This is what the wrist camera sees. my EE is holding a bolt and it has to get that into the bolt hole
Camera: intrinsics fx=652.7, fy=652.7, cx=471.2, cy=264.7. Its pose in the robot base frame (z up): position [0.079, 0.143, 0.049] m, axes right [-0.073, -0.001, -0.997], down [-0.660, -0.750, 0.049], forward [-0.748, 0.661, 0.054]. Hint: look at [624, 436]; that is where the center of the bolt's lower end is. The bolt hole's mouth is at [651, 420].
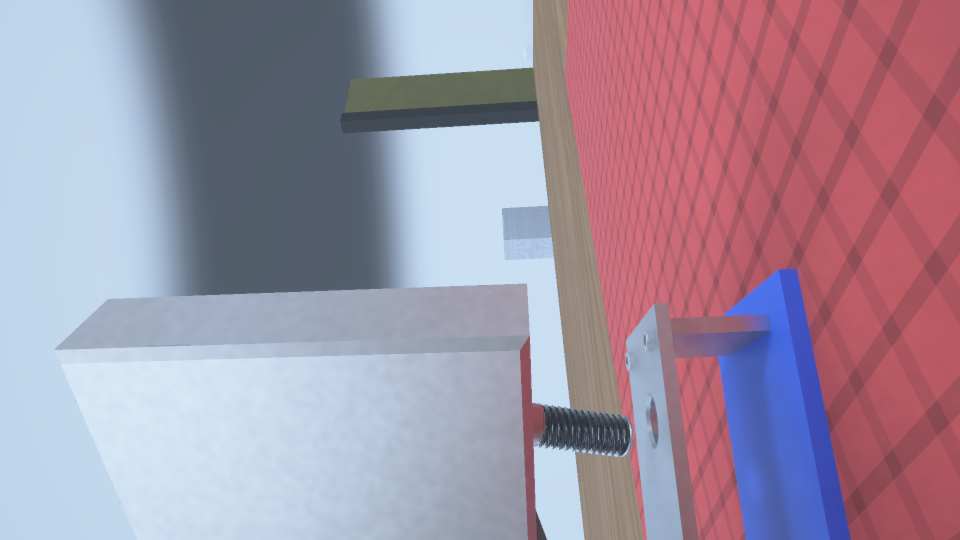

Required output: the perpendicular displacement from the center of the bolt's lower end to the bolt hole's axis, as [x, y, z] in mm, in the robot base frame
[2.8, 1.5, 0.0]
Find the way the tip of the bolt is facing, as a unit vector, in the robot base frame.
[-0.33, 0.01, -0.94]
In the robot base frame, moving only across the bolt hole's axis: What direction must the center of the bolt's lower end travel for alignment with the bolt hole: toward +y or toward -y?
+y
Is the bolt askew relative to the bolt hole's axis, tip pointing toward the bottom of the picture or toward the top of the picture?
down
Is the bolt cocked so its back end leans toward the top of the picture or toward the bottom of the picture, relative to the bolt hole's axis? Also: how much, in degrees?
up, 8 degrees
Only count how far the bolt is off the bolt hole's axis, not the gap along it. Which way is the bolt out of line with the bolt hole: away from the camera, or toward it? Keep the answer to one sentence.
It is out of line away from the camera.
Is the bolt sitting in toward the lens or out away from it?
out
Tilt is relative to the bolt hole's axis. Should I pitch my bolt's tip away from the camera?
No.
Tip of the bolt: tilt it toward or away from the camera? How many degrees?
Toward, 18°
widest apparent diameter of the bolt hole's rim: 49 px
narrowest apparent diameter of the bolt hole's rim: 10 px
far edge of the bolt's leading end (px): [615, 435]
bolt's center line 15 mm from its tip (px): [549, 426]
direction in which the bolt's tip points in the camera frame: [0.96, 0.17, 0.20]
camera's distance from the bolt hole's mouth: 13.0 cm
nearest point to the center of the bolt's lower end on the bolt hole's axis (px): [624, 421]
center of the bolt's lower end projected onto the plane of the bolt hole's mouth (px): [651, 435]
